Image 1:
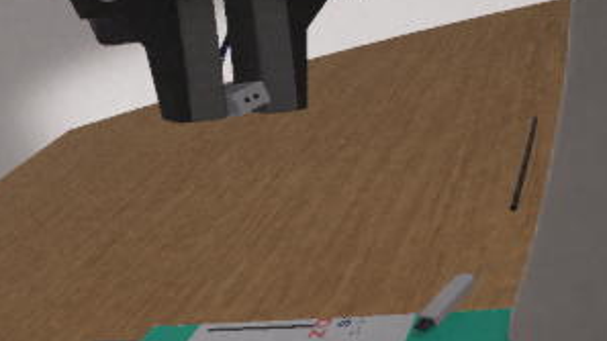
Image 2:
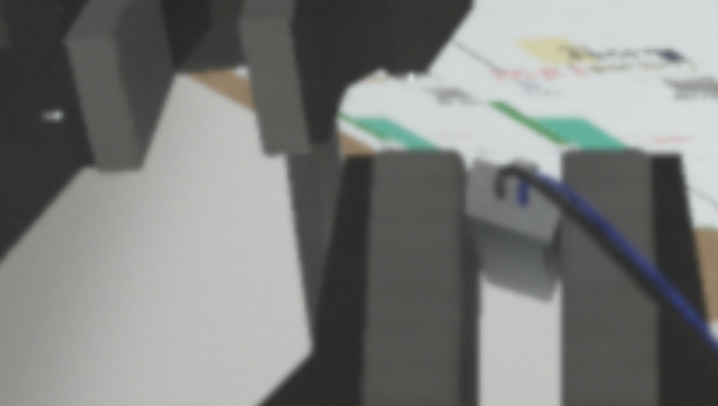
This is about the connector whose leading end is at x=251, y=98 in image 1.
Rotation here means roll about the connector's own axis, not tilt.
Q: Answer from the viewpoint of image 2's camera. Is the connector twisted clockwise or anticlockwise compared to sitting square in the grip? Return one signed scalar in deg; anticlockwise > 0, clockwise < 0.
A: -19
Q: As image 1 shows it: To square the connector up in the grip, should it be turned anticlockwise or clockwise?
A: clockwise
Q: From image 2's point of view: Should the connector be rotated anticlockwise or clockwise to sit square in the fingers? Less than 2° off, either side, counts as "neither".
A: anticlockwise
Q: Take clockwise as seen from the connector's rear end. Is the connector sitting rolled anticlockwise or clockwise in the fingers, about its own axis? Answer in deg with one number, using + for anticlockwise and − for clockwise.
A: -19
